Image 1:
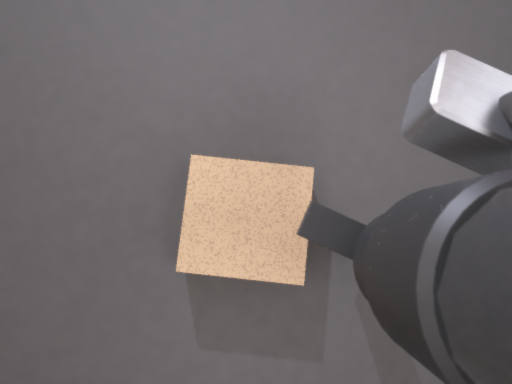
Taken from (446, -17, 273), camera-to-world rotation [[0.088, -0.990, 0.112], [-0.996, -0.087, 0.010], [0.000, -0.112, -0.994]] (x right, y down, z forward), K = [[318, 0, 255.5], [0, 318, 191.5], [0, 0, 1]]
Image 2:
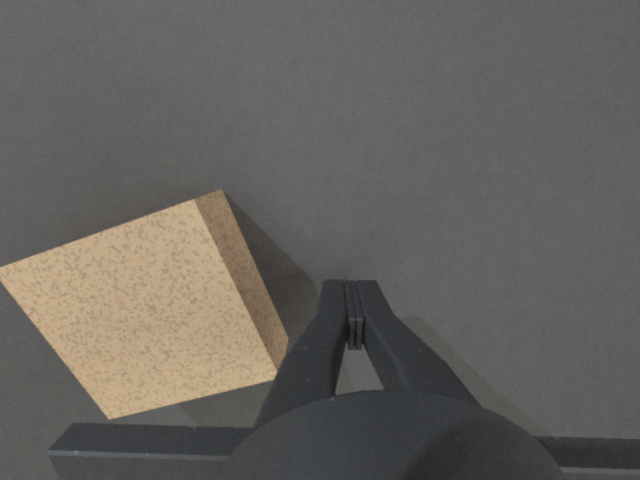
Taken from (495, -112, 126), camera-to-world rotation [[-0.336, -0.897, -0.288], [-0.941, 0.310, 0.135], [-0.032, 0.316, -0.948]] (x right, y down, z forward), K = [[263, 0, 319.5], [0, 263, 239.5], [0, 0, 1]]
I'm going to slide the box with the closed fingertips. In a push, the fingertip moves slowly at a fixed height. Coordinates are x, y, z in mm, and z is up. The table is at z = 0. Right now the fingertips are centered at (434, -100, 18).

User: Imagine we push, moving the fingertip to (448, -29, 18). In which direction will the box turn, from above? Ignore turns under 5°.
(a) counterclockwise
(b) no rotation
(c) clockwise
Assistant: b

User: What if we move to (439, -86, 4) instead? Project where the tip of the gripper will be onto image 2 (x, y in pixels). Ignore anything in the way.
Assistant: (316, 278)

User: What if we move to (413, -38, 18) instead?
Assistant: (246, 361)
